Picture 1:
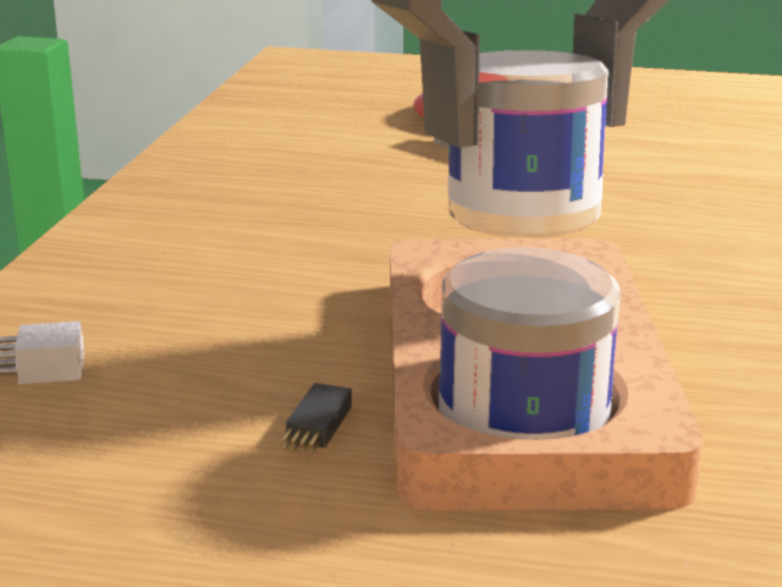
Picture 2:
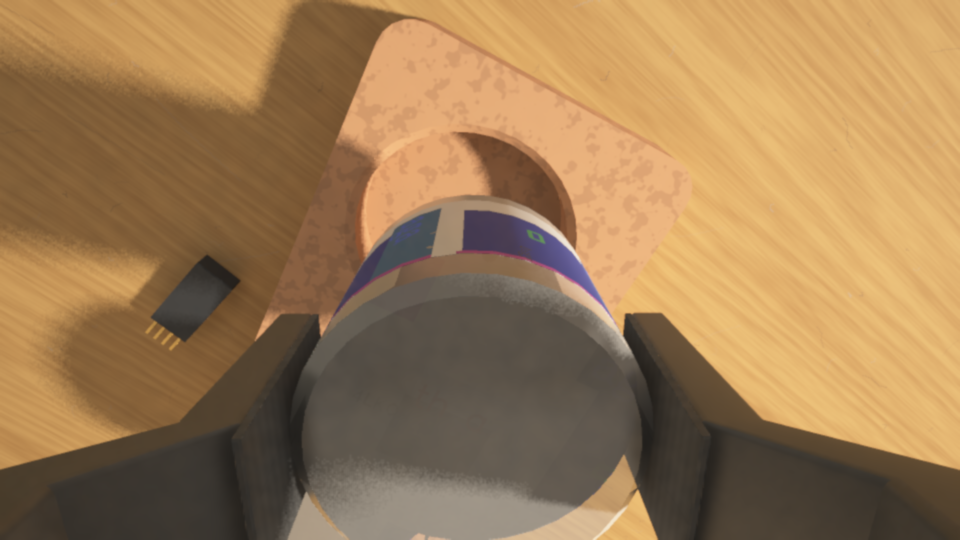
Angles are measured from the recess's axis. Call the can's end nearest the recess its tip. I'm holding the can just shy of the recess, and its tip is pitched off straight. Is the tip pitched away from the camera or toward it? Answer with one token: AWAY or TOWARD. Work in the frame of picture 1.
TOWARD
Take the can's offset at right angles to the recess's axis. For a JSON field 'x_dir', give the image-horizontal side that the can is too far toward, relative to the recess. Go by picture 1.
right
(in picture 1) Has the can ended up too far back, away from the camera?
No
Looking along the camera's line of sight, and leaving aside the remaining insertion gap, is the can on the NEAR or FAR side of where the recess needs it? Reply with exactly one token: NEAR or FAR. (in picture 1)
NEAR
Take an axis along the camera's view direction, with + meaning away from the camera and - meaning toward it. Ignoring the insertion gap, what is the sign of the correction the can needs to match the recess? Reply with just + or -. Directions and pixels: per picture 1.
+
